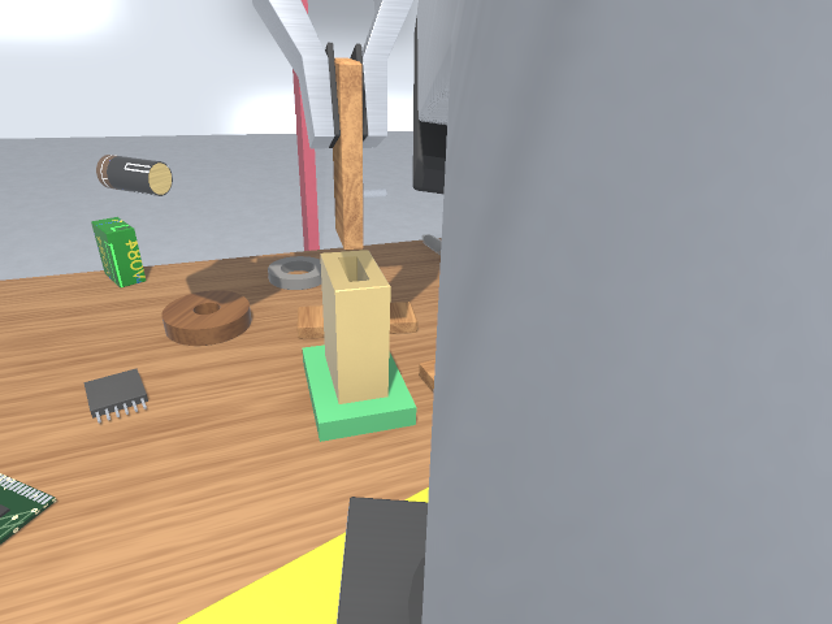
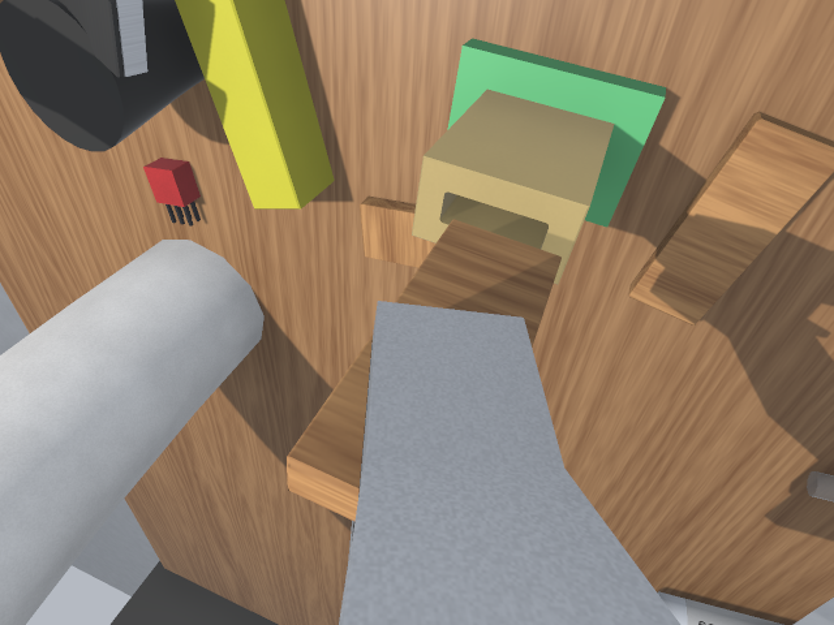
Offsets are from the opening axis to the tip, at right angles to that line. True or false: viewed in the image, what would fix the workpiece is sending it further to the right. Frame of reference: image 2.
False
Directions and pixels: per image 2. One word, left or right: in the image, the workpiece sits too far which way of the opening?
right
